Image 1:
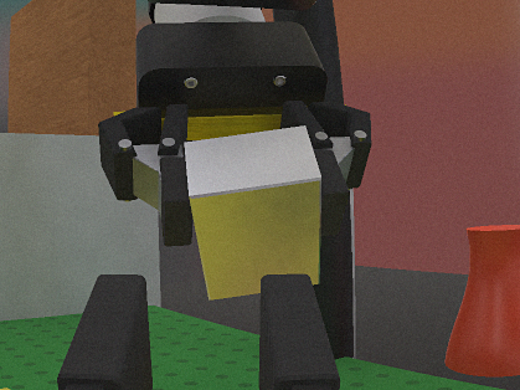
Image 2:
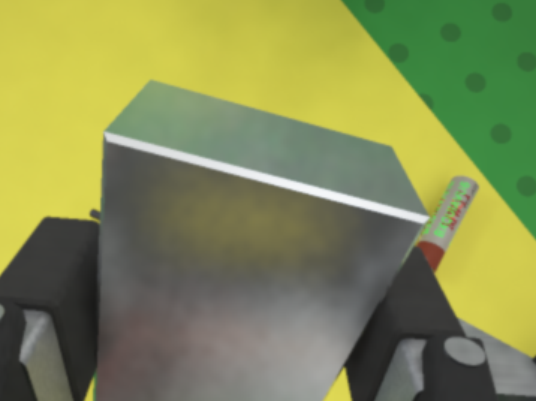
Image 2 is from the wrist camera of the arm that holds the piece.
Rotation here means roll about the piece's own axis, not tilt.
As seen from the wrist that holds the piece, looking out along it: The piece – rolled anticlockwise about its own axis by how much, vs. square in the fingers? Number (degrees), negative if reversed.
-9.2

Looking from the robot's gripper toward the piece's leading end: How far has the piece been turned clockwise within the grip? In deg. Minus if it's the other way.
9.2

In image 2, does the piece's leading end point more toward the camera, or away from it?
away

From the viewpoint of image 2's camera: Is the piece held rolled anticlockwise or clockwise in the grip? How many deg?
9.2° clockwise

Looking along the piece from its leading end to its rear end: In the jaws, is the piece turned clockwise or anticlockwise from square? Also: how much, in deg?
9.2° anticlockwise
